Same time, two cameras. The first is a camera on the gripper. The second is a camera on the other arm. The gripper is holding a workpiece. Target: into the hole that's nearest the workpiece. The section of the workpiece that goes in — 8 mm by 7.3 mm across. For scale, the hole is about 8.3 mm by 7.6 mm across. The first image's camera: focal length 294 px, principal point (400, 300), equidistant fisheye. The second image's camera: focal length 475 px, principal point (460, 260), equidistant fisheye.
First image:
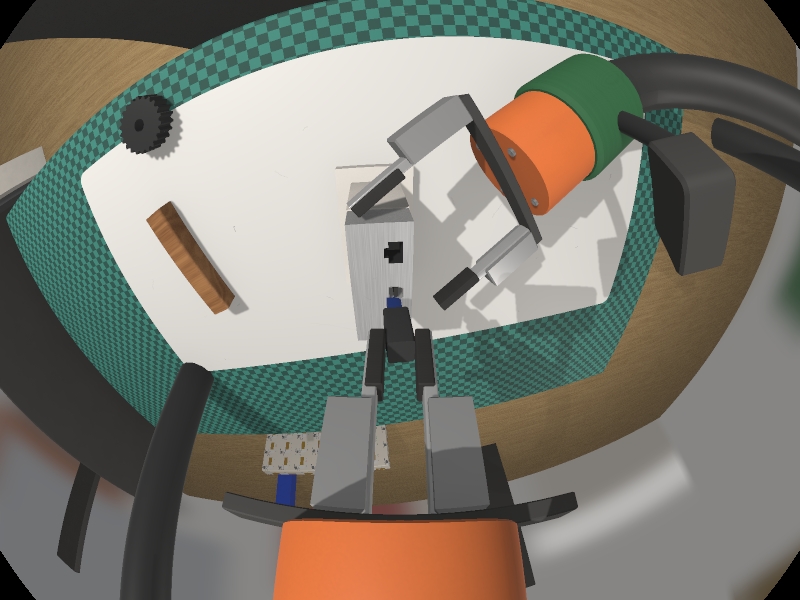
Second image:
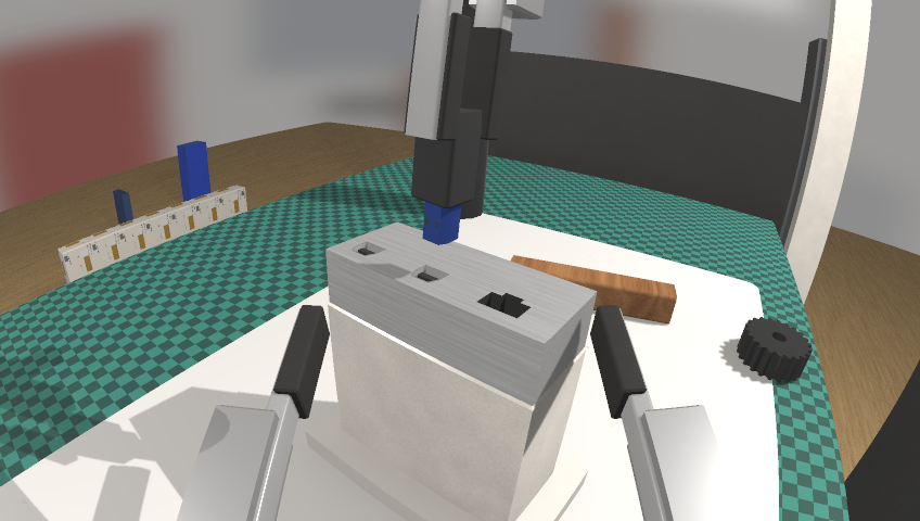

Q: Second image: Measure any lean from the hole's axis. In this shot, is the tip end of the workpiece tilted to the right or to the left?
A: It's tilted to the left.

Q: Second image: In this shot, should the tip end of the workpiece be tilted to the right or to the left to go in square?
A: It should be tilted to the right.
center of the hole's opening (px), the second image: (428, 274)
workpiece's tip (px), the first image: (393, 303)
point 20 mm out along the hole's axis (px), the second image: (430, 207)

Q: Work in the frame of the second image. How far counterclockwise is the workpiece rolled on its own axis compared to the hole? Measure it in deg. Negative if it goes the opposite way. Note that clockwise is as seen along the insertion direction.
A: 0

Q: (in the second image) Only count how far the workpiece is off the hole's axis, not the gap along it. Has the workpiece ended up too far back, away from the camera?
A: Yes

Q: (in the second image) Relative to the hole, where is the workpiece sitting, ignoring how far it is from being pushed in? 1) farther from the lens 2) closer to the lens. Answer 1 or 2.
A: 1
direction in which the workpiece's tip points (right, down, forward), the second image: [-0.10, 0.89, 0.45]
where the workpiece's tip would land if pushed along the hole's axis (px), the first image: (391, 291)
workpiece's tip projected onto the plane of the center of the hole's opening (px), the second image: (437, 273)

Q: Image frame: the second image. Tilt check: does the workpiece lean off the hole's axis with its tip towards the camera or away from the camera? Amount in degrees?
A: away, 2°

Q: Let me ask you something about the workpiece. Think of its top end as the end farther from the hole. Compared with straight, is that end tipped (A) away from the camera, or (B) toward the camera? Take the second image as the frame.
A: B
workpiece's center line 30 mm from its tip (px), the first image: (399, 342)
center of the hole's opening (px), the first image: (396, 293)

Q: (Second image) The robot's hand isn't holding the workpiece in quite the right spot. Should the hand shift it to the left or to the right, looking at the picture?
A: It should shift it to the left.

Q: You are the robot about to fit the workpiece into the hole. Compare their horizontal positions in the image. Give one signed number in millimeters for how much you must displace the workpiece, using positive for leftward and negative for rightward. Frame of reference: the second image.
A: +2.5 mm
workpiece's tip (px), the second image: (438, 238)
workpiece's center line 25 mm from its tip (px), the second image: (446, 151)
